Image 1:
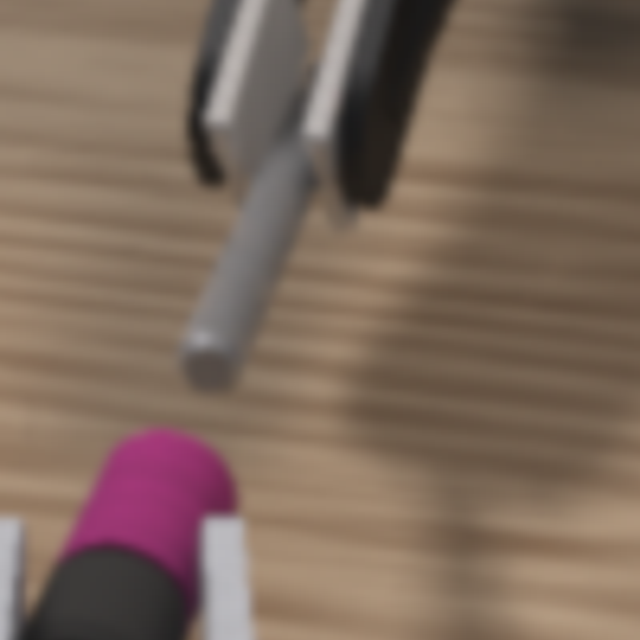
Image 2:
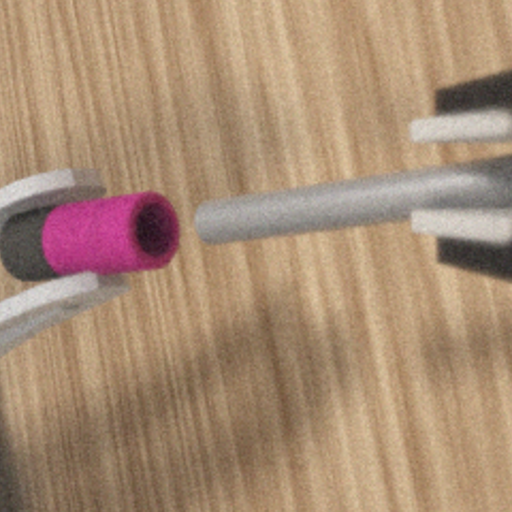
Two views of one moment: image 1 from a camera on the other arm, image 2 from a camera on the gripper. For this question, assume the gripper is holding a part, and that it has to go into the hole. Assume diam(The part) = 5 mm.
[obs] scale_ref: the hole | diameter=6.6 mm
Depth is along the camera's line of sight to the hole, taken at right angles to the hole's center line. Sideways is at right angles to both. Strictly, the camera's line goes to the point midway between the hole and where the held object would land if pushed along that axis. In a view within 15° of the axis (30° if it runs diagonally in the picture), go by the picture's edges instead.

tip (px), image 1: [206, 369]
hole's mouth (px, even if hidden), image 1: [170, 489]
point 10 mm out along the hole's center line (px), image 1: [201, 418]
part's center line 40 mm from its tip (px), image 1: [299, 152]
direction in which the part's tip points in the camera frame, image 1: [-0.22, 0.35, -0.91]
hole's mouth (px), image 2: [155, 229]
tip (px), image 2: [205, 223]
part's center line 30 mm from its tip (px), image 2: [439, 191]
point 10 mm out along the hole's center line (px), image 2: [218, 222]
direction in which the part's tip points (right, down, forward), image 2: [-0.82, 0.15, 0.55]
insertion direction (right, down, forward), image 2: [-0.82, 0.14, 0.55]
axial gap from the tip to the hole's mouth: 11.0 mm
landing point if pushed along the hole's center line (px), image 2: [135, 232]
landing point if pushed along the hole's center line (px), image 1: [172, 445]
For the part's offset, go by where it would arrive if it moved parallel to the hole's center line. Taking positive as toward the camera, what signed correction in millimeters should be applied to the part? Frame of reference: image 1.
-3.2 mm
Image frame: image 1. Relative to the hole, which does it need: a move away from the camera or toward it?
away
